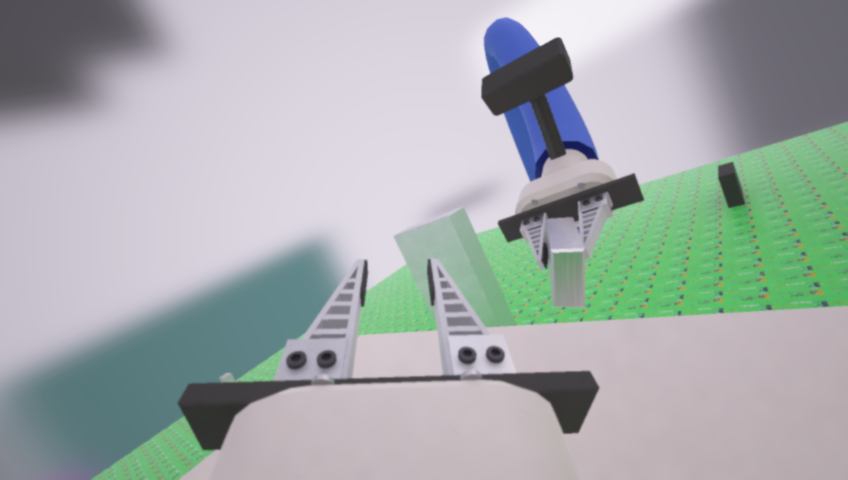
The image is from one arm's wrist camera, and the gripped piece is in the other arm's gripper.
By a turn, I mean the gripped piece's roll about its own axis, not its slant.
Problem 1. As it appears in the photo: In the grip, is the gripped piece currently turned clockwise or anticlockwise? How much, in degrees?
19 deg clockwise

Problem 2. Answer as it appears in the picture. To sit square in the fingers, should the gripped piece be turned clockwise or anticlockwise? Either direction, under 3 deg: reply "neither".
Anticlockwise

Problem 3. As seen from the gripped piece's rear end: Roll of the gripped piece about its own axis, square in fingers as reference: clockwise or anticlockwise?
Anticlockwise
